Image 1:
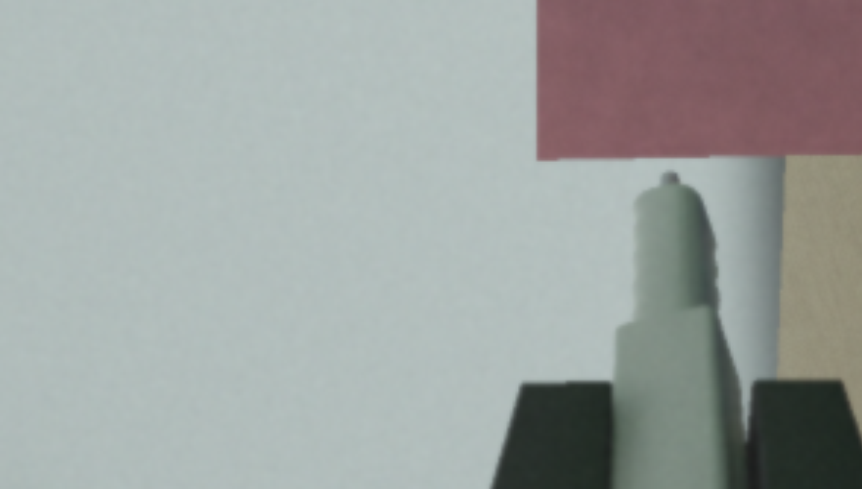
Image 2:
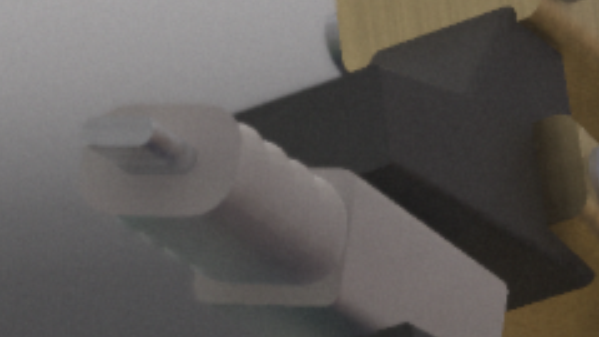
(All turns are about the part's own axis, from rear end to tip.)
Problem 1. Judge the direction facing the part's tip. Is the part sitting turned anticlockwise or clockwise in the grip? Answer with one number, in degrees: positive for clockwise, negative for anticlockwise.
17
